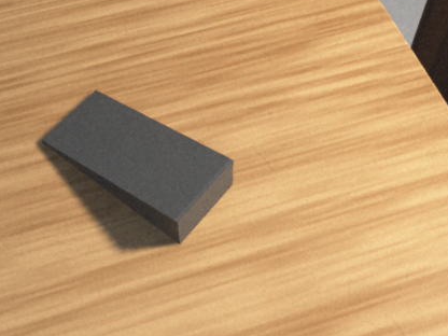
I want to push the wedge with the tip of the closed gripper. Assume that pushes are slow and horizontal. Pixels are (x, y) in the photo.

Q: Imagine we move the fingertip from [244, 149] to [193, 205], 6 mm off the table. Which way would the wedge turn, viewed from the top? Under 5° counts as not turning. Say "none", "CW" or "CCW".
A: CW
